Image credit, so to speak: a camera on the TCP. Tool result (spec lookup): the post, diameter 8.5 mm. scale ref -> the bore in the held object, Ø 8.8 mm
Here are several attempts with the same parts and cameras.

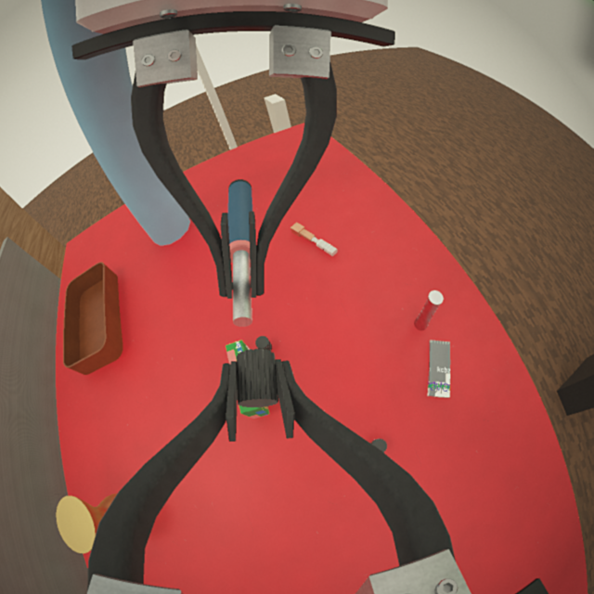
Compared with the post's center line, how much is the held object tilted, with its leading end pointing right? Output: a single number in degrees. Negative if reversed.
0

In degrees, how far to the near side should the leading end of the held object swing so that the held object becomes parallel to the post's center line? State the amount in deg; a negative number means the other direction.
-2

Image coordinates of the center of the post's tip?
(242, 322)

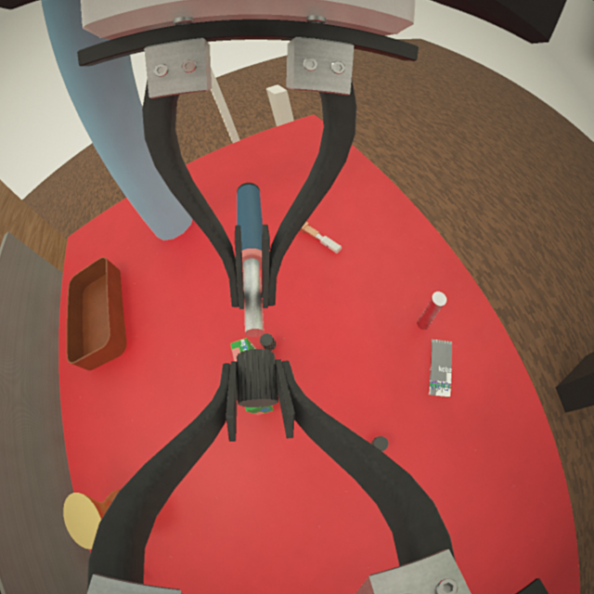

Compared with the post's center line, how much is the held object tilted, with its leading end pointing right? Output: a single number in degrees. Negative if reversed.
0

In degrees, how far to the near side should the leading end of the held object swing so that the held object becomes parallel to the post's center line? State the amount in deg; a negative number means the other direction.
0

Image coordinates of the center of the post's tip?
(254, 332)
